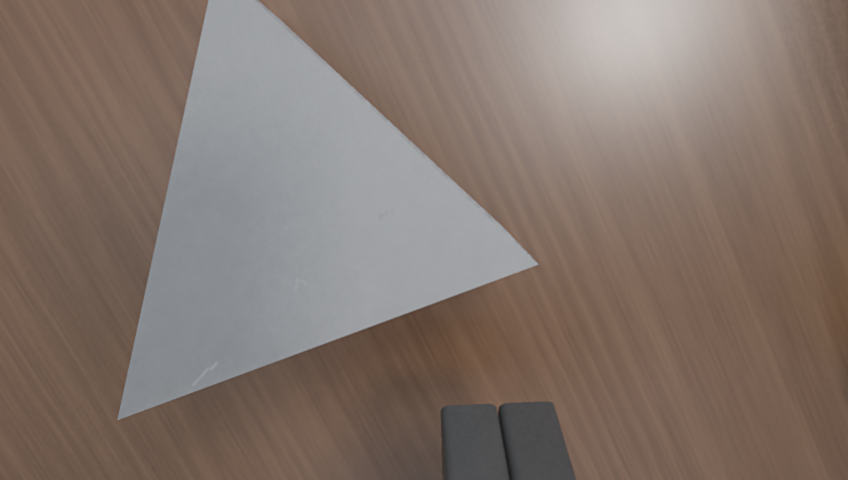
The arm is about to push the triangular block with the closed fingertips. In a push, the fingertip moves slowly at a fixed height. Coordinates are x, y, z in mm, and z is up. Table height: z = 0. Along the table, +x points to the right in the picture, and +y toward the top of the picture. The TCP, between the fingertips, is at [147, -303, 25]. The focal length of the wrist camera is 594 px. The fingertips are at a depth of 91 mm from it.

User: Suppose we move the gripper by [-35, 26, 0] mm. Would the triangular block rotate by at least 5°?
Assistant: Yes.

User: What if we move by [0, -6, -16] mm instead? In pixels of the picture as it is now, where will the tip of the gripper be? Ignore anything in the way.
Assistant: [483, 437]
